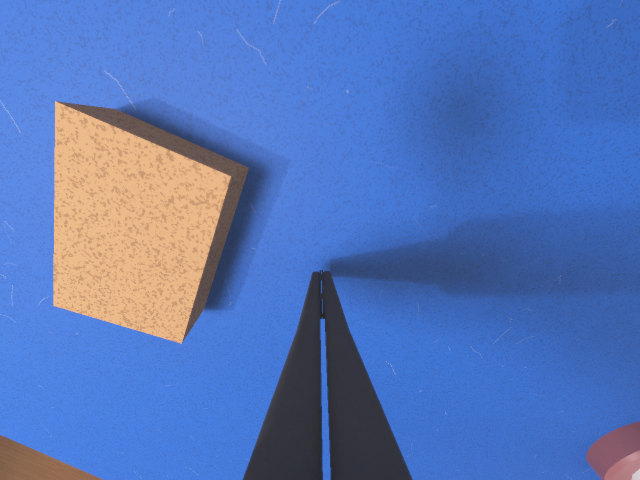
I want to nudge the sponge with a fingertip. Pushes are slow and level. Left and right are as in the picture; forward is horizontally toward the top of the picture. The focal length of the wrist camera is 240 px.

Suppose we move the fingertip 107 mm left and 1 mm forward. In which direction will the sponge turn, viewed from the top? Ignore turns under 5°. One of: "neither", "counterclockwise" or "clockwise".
clockwise
